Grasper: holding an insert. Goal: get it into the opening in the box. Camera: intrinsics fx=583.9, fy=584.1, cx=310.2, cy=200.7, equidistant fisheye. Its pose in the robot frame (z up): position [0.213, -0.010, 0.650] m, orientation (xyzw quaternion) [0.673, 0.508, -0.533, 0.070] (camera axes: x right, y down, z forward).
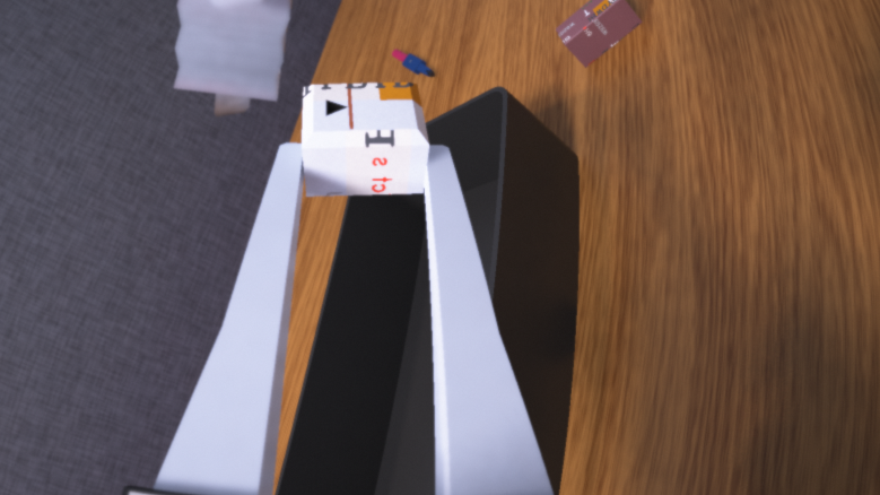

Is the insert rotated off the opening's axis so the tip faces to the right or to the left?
Left
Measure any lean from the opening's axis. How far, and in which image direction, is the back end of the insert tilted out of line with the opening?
13° to the right
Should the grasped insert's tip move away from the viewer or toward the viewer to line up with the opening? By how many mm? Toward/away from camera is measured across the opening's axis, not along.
Away, 33.0 mm
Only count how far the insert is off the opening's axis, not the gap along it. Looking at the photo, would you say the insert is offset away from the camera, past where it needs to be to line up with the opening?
No
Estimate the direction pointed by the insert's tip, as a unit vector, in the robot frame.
[0.15, -0.86, -0.48]
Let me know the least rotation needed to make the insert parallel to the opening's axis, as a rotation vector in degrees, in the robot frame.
[12, 6, -7]
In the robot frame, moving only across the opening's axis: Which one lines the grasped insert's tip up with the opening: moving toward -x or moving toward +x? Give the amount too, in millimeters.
-x, 35.3 mm
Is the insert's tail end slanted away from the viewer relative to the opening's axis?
Yes
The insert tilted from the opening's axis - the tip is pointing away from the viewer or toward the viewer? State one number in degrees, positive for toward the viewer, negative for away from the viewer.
7
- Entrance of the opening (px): (333, 107)
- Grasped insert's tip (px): (227, 109)
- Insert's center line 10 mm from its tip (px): (234, 36)
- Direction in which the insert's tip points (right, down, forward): [-0.16, 0.74, 0.65]
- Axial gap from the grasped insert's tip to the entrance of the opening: 29.4 mm
